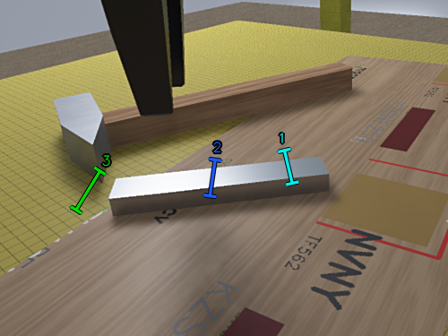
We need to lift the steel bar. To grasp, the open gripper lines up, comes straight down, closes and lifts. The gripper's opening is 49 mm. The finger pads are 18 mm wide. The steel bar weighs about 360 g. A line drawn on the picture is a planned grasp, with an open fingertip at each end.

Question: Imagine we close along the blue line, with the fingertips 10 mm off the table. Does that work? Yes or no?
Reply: Yes
